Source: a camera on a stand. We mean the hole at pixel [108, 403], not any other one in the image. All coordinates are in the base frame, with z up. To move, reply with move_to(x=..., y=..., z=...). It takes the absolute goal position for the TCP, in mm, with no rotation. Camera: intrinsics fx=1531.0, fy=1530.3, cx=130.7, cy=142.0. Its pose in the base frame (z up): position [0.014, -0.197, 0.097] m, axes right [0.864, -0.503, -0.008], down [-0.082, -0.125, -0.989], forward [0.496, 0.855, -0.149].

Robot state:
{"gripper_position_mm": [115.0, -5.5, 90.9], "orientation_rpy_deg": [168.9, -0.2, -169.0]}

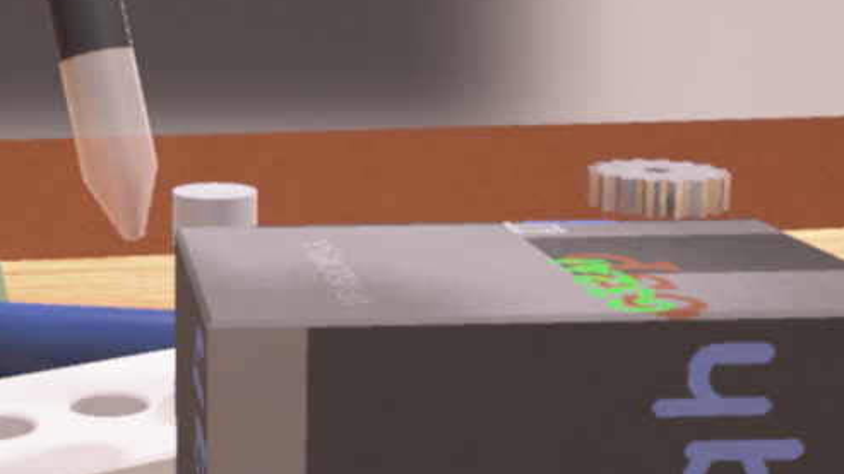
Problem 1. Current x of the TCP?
115.0

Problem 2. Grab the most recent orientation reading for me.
[168.9, -0.2, -169.0]

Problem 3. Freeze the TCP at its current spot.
move_to(x=115.0, y=-5.5, z=90.9)
